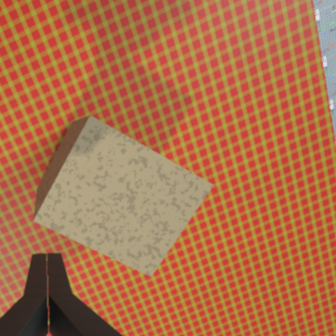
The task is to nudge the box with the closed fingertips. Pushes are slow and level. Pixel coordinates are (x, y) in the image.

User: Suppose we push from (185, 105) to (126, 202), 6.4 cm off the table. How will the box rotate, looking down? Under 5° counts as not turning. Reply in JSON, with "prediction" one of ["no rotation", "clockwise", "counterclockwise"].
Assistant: {"prediction": "clockwise"}

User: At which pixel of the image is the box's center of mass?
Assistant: (105, 187)
